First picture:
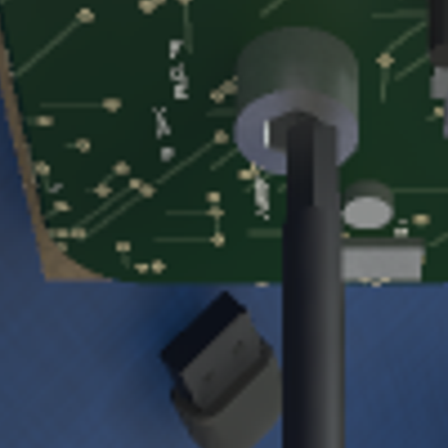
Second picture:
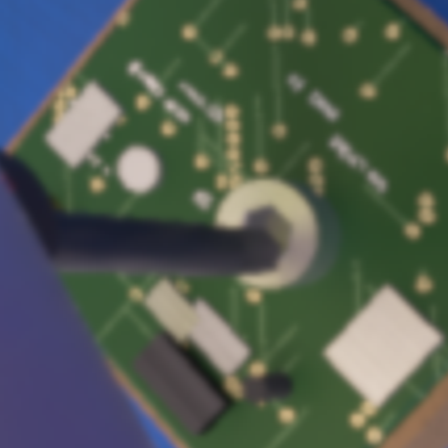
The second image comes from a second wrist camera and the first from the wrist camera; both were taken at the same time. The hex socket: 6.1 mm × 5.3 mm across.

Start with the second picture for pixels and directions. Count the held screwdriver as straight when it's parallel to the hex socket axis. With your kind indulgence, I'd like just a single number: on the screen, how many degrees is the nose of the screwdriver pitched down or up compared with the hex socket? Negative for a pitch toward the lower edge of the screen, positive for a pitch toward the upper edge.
-2°
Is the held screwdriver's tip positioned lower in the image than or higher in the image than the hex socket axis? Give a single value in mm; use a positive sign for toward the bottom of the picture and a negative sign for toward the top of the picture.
2.1
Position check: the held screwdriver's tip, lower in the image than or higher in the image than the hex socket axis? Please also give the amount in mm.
2.1 mm lower
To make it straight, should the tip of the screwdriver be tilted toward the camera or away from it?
The tip should be tilted 2° away from the camera.
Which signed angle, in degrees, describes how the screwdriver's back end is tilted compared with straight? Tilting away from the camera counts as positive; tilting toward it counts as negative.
+2°
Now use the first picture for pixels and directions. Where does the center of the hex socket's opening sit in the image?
(296, 134)
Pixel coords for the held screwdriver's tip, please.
(313, 134)
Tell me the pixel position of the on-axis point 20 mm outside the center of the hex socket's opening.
(295, 313)
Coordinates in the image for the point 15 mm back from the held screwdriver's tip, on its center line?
(313, 272)
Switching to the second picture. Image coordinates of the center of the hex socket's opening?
(265, 233)
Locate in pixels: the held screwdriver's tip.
(261, 252)
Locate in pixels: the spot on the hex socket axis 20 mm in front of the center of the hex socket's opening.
(188, 231)
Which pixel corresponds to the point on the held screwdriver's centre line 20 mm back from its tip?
(177, 247)
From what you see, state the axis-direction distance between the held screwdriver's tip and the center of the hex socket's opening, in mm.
1.3
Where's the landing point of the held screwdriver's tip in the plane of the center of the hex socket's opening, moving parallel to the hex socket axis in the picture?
(265, 252)
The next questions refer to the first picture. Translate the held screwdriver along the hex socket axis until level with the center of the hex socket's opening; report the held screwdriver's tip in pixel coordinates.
(313, 123)
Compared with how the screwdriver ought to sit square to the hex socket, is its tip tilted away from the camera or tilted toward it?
Toward it
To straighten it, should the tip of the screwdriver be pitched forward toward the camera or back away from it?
The tip should be pitched back away from the camera.
